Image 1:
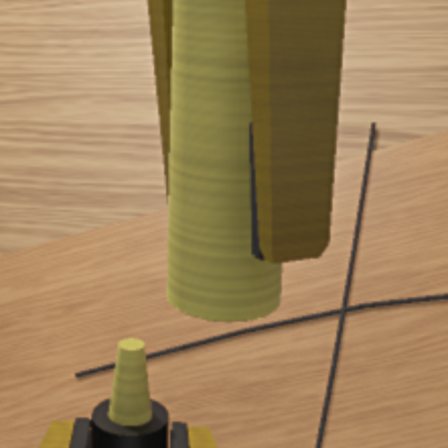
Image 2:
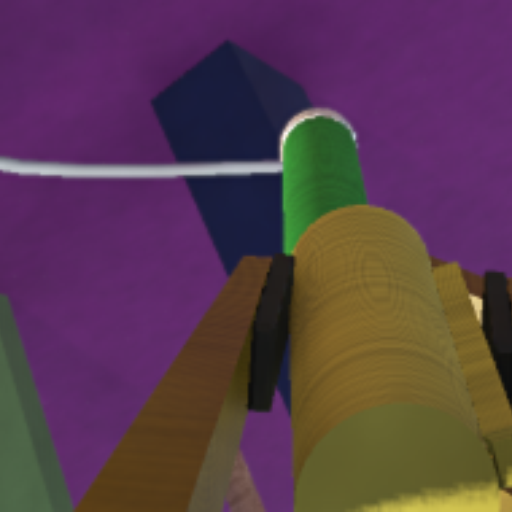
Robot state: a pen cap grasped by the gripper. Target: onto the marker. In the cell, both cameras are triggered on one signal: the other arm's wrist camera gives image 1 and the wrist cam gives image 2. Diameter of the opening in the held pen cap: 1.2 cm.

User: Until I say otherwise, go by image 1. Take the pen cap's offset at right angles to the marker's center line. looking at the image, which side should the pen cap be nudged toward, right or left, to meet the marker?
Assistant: left

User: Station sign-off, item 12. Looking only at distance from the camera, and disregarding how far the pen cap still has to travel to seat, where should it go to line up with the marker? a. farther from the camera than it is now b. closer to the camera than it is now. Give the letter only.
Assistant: b

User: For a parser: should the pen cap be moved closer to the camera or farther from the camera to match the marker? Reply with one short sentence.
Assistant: It should be moved closer to the camera.
